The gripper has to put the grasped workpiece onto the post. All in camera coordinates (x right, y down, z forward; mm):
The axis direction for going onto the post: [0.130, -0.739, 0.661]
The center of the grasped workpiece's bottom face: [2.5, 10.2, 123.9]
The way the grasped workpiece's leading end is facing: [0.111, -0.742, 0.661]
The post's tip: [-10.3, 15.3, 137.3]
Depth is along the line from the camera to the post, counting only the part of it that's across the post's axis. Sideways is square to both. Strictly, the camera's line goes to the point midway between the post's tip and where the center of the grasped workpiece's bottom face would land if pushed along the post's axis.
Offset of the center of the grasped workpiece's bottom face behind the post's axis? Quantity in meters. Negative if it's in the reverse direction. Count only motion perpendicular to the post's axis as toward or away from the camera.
-0.0150

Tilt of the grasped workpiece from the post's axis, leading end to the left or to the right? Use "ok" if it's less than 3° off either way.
ok

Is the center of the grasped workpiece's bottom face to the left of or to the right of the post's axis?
Right
